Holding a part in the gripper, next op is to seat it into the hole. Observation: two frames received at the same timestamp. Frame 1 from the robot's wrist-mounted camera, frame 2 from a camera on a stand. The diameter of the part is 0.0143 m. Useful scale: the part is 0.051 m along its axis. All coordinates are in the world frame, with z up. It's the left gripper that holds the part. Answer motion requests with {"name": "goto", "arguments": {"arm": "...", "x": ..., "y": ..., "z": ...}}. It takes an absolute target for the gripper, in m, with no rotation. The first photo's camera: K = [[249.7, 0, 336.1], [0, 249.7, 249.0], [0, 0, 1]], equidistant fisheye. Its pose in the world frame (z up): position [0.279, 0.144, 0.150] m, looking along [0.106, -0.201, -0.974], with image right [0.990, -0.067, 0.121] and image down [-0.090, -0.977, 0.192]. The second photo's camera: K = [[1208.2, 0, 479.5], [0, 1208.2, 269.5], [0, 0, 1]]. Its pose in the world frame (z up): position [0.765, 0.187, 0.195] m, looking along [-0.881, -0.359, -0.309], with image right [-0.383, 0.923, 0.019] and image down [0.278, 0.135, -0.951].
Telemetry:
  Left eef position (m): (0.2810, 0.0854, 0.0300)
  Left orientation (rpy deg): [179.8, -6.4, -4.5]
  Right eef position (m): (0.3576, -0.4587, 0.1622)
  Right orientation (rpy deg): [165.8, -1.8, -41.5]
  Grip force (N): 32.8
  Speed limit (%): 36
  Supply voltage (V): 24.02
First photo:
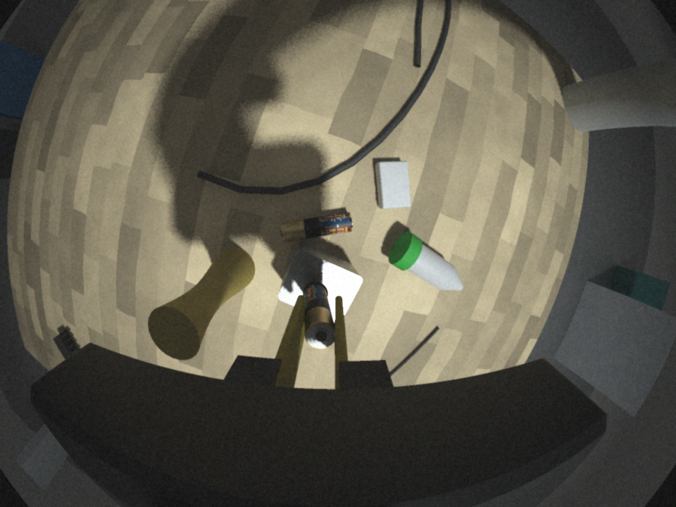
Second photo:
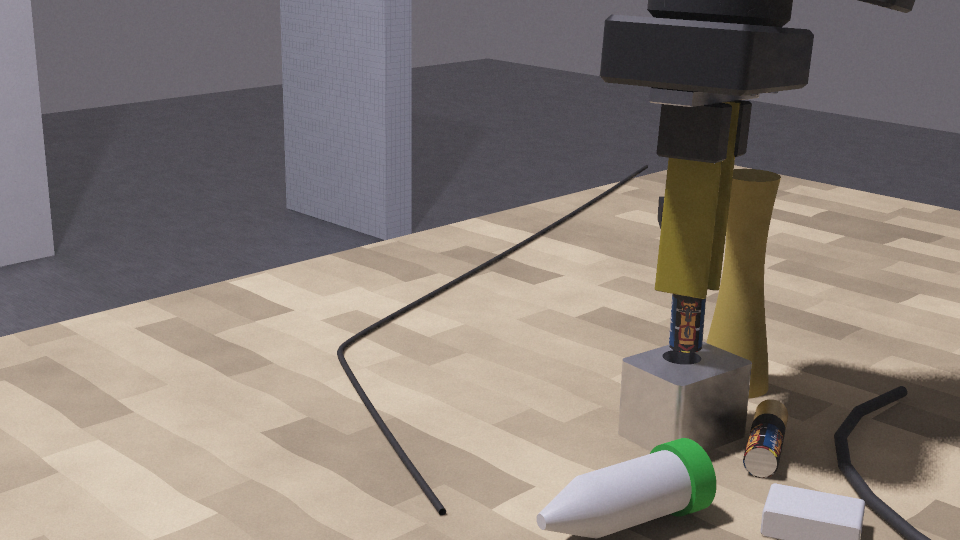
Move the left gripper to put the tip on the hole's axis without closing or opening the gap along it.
{"name": "goto", "arguments": {"arm": "left", "x": 0.2811, "y": 0.0842, "z": 0.0300}}

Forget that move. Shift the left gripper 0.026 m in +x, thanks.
{"name": "goto", "arguments": {"arm": "left", "x": 0.3070, "y": 0.0854, "z": 0.0300}}
